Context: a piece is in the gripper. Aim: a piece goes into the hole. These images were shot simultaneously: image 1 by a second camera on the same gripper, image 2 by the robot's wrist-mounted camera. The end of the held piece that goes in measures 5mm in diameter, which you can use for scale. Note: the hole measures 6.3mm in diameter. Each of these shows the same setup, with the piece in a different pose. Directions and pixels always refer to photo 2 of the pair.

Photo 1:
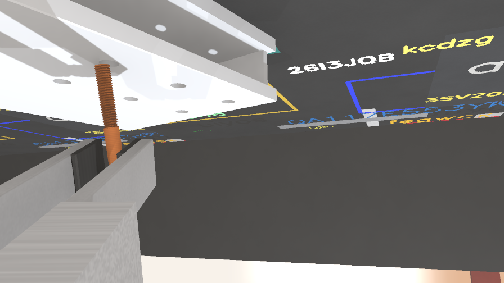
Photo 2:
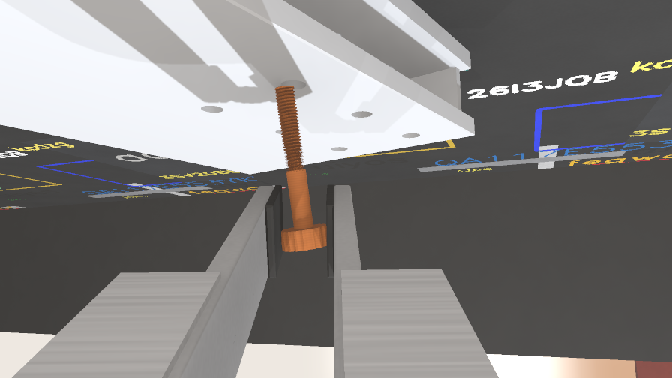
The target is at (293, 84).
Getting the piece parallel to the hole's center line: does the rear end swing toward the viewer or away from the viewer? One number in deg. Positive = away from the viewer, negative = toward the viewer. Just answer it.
-10
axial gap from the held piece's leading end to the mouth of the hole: 0.7 mm

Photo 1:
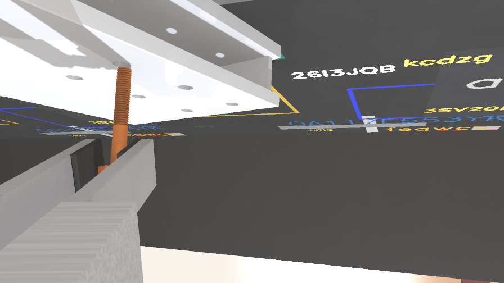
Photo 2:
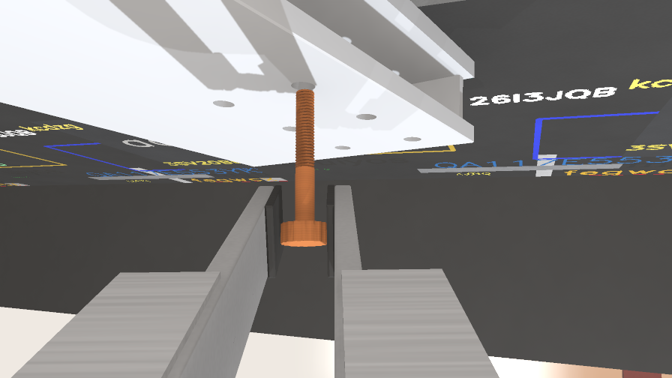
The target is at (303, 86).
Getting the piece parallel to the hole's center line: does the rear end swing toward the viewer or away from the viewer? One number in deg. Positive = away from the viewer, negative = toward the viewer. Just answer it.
5
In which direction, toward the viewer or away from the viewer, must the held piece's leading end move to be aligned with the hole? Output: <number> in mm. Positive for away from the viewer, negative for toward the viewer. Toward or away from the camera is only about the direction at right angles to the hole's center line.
-2.2
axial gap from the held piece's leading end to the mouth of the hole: 0.9 mm

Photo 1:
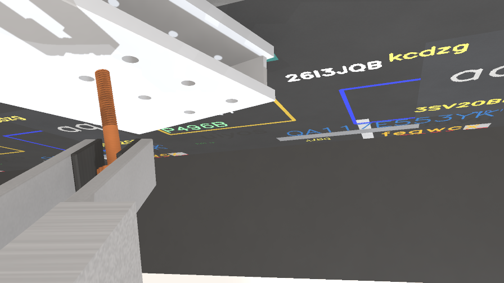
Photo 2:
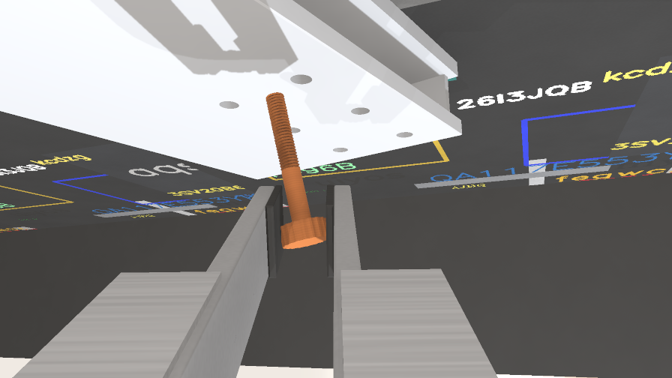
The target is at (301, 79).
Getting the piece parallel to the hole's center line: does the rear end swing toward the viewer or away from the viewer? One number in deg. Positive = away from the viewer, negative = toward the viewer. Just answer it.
2
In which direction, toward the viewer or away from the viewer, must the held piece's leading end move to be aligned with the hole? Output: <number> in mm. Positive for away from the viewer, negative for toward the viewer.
8.9
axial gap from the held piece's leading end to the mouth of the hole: 9.3 mm

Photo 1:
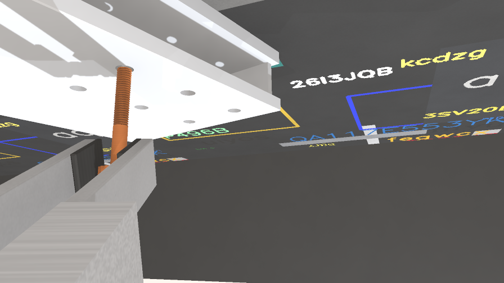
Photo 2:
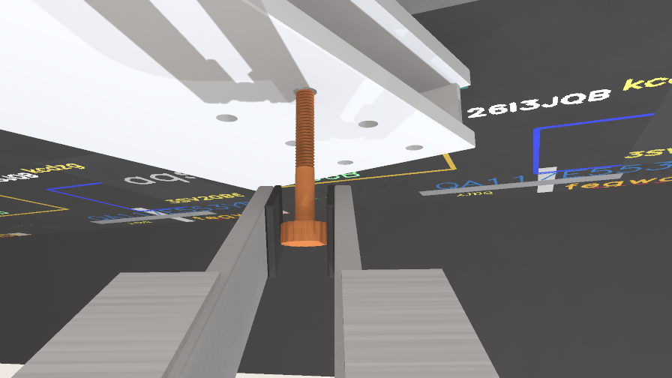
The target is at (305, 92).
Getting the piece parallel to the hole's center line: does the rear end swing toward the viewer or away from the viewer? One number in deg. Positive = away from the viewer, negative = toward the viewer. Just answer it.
0
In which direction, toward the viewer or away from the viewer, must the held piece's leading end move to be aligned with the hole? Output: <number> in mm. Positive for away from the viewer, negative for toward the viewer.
0.0
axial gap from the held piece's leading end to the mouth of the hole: 0.1 mm
